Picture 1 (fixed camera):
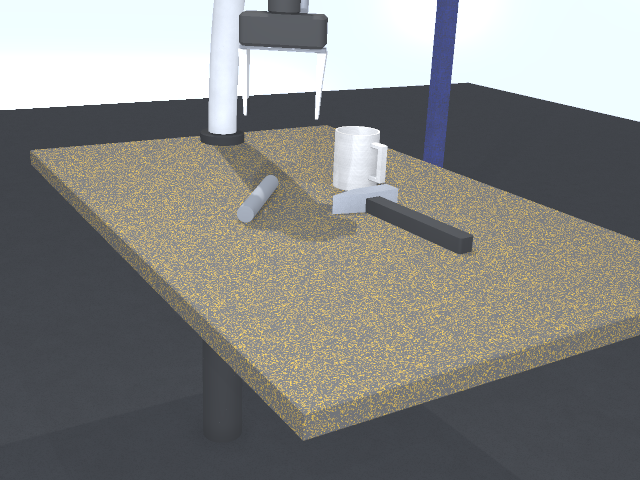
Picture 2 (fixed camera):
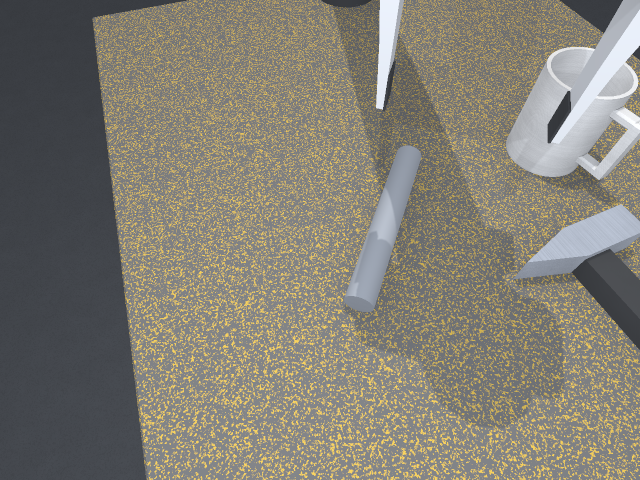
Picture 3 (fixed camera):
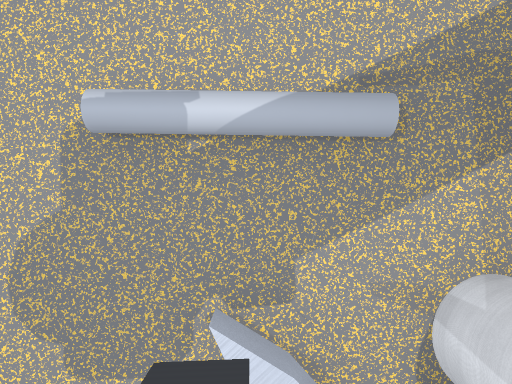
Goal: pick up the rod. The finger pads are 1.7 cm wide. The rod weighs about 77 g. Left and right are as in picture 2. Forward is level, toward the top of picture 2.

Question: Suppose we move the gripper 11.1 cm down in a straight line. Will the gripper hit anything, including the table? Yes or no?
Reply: No
